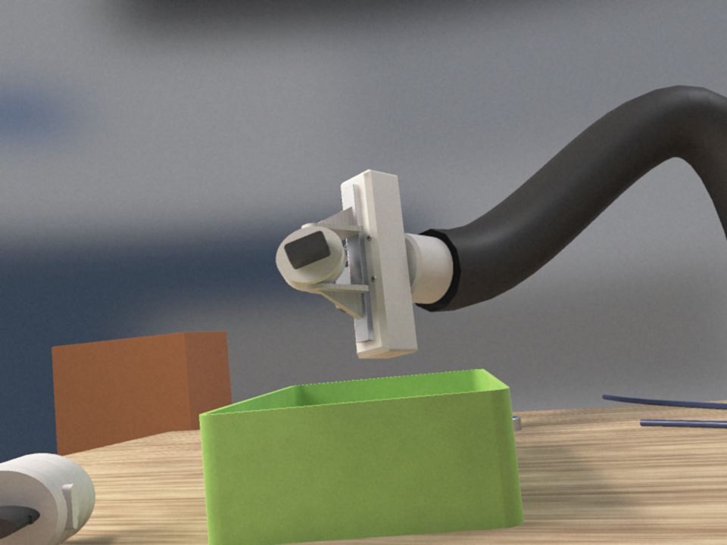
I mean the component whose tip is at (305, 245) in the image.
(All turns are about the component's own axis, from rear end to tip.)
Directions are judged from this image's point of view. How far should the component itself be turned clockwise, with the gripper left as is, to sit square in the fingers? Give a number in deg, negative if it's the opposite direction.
17

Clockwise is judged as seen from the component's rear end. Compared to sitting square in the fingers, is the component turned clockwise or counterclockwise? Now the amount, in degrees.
clockwise, 17°
